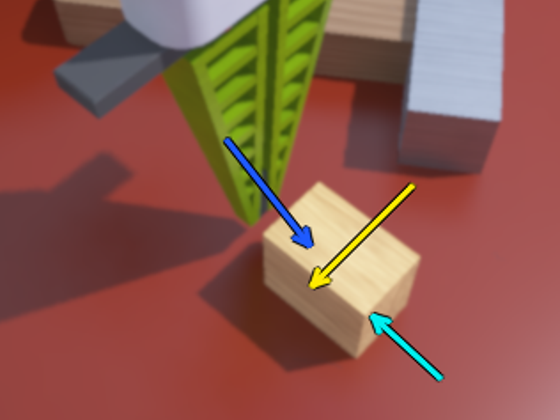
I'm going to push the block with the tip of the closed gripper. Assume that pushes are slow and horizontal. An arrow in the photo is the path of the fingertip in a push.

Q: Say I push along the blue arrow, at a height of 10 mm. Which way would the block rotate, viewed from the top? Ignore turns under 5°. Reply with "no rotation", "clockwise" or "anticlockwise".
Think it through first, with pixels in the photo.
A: The push goes from [227, 140] to [309, 244].
In the photo, it goes mostly down.
The center of mass is at [337, 271]. Projected to the push's height, it's at [336, 280].
The push's line passes through the center of mass.
Pushing down, through the center of mass, slides it with almost no turn.
Answer: no rotation
